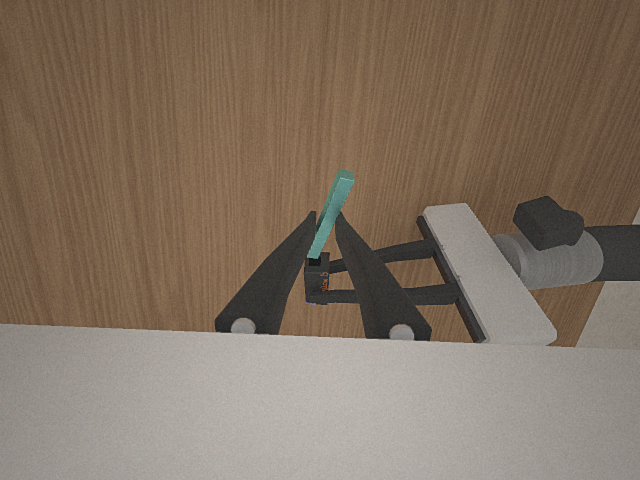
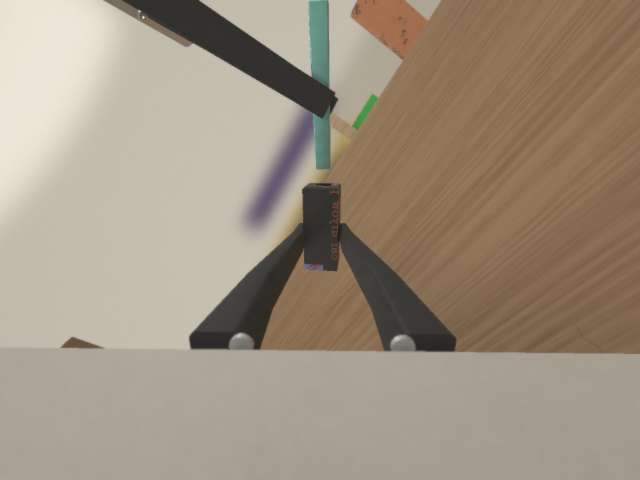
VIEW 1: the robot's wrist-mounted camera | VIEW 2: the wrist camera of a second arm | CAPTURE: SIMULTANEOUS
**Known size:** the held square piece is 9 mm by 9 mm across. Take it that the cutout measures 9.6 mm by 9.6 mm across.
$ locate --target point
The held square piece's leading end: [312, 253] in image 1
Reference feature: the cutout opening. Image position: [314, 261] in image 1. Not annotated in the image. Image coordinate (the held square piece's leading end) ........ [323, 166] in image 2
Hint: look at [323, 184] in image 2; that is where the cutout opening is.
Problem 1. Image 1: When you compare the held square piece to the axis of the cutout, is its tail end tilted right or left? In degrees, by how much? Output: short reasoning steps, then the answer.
Tip at [312, 253]
50 mm back along its center line: [332, 208]
If it were straight, that would be at [310, 205]
The difference has a component of 21.1 px right
At about 1.57 px/mm, that's 21.1 / 1.57 = 13.4 mm
Its tail end leans asin(13.4 / 50) = 16° that way, so its tip points left
So: 16 degrees right

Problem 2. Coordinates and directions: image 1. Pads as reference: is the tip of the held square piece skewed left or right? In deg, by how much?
16 degrees left

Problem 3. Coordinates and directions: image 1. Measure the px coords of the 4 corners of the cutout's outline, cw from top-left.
[309, 256], [321, 256], [320, 266], [308, 265]

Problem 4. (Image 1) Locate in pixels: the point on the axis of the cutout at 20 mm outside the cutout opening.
[314, 245]

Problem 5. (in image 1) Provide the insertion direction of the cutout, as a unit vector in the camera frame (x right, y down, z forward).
[-0.01, 0.64, 0.76]

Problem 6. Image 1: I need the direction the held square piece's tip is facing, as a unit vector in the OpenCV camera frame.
[-0.27, 0.62, 0.74]

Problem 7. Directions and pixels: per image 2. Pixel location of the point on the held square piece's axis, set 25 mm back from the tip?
[322, 124]

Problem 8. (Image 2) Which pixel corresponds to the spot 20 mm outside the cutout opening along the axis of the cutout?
[323, 151]

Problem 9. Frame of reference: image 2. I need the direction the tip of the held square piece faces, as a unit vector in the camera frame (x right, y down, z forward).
[0.04, 0.81, 0.58]

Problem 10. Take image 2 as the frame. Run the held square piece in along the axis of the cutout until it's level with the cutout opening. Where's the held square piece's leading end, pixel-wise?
[323, 184]

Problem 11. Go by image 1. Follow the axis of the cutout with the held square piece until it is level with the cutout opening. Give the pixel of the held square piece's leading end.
[312, 261]
